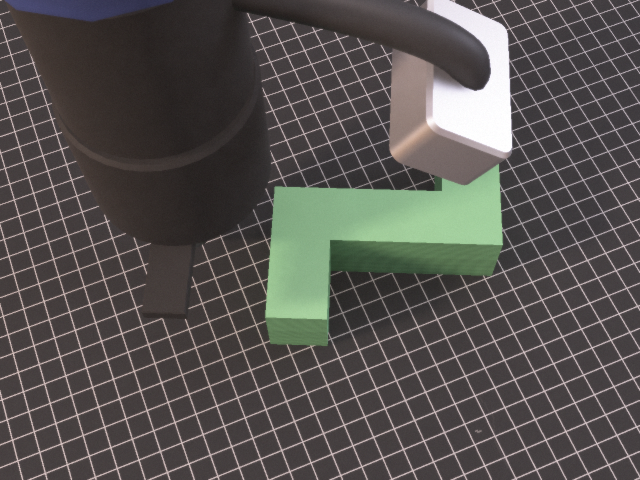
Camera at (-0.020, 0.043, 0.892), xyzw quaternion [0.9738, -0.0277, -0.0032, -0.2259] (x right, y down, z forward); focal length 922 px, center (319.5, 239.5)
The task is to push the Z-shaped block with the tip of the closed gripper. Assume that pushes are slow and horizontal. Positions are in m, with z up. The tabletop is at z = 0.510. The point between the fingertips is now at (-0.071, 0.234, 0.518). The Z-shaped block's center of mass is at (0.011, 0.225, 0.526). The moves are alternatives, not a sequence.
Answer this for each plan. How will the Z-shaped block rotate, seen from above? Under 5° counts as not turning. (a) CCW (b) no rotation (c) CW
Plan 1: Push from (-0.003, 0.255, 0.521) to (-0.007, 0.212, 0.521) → a
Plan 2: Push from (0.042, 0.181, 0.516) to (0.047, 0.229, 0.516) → a
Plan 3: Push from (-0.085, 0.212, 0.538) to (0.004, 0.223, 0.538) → b
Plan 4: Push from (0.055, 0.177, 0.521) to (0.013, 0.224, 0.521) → a
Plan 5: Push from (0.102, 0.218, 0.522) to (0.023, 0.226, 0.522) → b
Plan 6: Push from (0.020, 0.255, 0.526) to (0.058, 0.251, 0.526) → c
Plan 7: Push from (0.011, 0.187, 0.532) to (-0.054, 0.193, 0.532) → c
